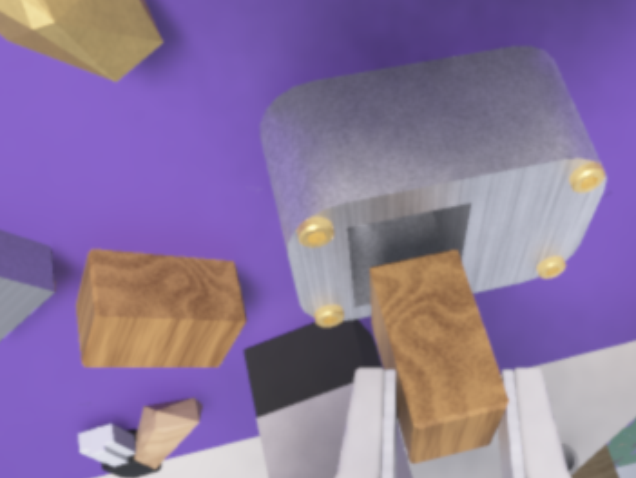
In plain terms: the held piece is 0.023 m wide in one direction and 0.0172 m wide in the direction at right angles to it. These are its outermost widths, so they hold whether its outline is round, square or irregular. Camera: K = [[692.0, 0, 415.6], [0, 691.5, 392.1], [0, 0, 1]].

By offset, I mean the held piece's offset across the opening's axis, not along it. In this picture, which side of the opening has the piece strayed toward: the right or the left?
It has strayed toward the left.

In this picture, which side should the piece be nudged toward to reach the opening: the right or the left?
It should be nudged toward the right.

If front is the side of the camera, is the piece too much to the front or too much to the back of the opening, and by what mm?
Too much to the back, 4.9 mm.

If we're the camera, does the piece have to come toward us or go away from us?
toward us

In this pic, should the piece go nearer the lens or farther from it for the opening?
Nearer
